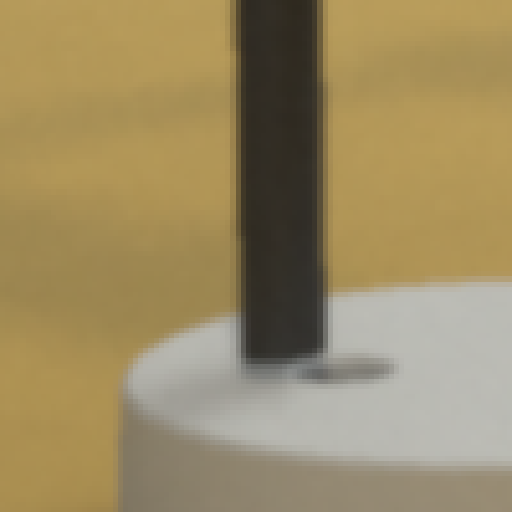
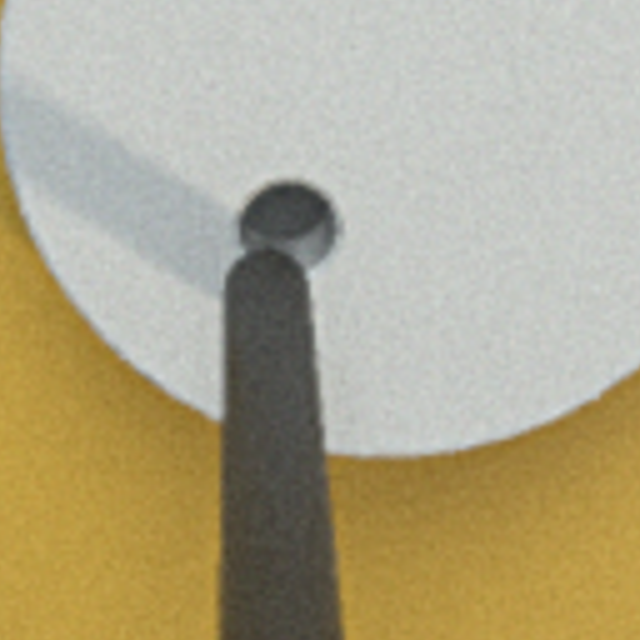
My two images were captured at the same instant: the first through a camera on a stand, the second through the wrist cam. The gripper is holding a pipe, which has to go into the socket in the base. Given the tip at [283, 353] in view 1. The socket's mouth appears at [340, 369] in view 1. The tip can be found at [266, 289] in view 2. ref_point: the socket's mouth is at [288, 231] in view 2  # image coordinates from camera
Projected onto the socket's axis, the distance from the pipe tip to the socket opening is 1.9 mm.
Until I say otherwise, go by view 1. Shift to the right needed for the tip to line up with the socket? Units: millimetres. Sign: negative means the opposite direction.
+5.0

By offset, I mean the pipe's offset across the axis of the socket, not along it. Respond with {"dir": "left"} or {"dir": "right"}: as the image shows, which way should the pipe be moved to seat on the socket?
{"dir": "right"}

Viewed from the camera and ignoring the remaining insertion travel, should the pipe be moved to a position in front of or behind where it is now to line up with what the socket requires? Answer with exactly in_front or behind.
behind

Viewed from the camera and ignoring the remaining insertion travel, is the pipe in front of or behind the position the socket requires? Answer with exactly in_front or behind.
in_front
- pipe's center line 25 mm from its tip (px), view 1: [279, 69]
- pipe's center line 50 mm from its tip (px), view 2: [276, 536]
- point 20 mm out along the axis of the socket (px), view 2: [297, 296]
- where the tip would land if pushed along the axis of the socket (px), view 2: [266, 283]
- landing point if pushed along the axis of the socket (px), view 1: [282, 374]
